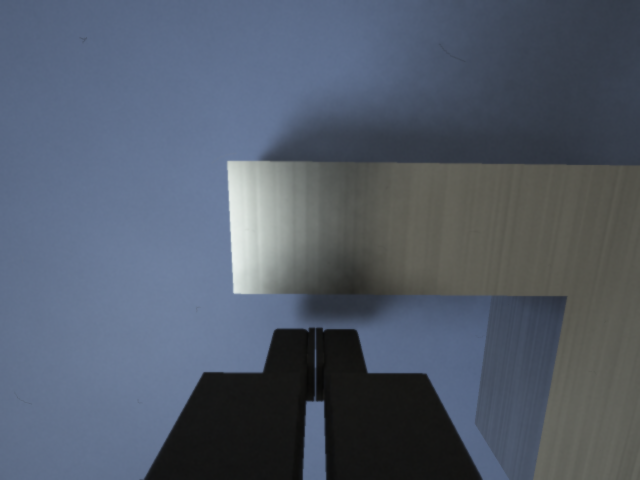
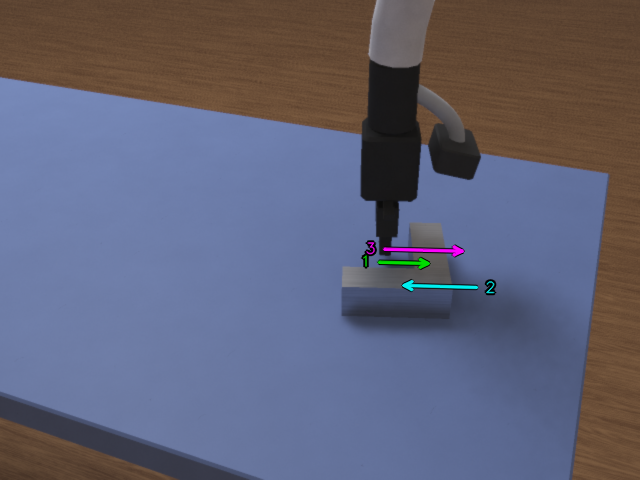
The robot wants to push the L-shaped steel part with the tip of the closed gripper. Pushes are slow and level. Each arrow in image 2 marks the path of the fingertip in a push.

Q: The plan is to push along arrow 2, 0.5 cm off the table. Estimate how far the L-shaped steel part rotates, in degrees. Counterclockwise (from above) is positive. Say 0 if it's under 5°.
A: 0
